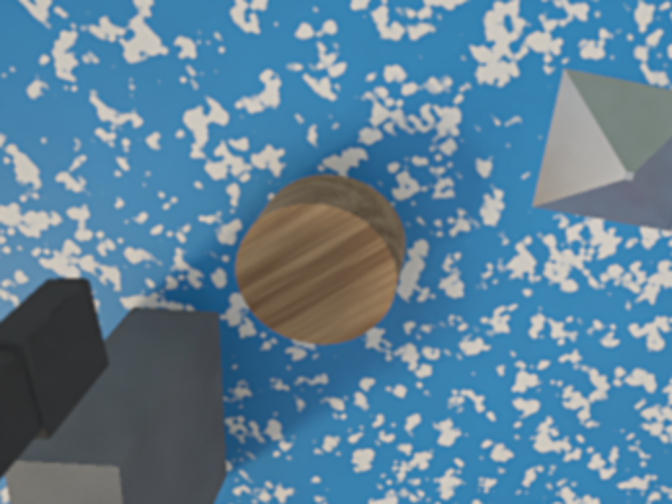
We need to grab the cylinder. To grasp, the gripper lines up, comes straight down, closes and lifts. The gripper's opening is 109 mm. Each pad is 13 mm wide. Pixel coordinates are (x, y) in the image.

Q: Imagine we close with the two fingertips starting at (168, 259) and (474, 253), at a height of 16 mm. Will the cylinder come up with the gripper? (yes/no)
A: yes
